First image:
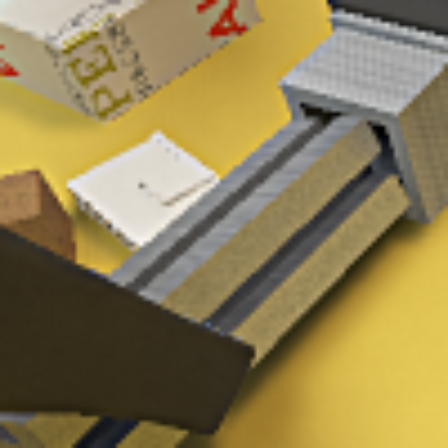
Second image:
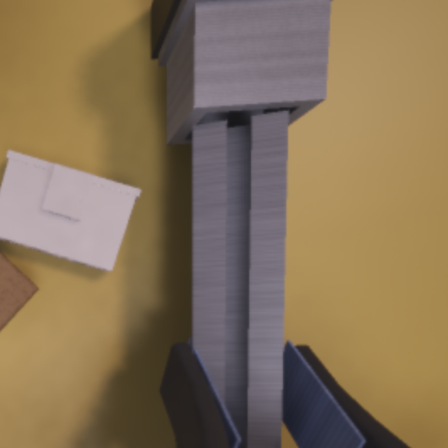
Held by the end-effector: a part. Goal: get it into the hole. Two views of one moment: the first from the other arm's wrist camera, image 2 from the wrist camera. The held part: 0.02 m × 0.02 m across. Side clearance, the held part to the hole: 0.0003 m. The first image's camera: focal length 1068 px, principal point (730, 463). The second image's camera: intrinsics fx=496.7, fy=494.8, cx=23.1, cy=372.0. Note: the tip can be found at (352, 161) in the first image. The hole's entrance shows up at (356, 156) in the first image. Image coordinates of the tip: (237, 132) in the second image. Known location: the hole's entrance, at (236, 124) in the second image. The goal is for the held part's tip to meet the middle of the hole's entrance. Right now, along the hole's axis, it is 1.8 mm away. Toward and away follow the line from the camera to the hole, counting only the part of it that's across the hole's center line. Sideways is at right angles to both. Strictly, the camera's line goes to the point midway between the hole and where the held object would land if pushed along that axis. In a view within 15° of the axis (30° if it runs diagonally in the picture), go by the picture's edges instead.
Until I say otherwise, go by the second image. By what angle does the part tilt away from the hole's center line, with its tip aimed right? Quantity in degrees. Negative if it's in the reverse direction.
-1

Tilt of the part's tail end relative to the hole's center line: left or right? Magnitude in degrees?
Right, 1 degree

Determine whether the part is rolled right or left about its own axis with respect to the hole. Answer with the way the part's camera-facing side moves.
Left

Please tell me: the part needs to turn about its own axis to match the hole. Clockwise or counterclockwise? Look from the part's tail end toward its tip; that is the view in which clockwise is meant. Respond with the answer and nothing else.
Clockwise

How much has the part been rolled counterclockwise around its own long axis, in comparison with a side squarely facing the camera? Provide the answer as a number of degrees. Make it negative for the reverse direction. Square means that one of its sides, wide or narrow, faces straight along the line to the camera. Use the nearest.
-2

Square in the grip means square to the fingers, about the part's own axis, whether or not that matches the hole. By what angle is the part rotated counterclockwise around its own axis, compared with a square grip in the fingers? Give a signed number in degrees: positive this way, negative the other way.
22

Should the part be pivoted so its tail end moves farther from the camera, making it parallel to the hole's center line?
Yes

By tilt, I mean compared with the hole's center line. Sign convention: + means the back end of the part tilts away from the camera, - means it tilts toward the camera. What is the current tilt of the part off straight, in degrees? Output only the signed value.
-2
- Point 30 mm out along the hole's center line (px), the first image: (267, 247)
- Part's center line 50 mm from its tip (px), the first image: (188, 315)
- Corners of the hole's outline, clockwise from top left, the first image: (299, 101), (386, 126), (411, 207), (330, 183)
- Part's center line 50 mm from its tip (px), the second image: (234, 335)
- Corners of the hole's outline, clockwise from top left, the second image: (206, 112), (300, 106), (263, 135), (183, 140)
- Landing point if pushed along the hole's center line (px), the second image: (237, 124)
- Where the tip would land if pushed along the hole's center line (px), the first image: (357, 156)
